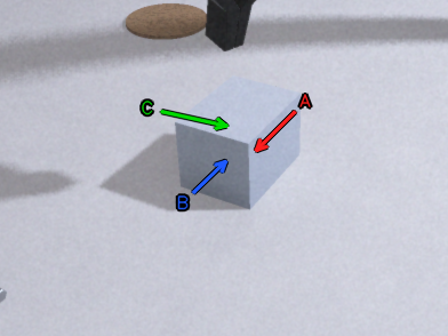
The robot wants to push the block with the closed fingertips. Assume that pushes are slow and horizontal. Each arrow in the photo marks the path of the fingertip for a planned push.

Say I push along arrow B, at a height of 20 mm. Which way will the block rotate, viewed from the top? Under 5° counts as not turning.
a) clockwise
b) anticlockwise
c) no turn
c
